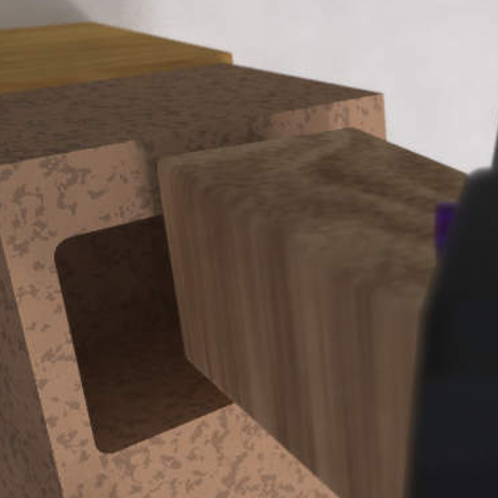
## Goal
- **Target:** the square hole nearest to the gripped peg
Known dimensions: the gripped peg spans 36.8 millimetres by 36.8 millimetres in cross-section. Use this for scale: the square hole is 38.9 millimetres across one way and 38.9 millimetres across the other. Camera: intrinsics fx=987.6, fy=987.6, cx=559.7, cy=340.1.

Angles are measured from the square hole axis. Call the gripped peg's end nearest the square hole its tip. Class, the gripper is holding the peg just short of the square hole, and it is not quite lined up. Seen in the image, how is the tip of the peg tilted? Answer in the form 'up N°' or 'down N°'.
up 7°
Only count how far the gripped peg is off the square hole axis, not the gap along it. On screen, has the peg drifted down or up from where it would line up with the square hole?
Up
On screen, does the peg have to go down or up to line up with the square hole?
Down
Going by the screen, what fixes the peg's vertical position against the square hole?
Bring it lower
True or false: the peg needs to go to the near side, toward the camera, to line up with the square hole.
True
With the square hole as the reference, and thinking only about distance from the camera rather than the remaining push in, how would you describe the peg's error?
Further from the camera than the target
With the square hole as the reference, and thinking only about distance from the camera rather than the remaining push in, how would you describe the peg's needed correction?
Closer to the camera
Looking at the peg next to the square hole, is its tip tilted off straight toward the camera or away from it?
Its tip is tilted off away from the camera.
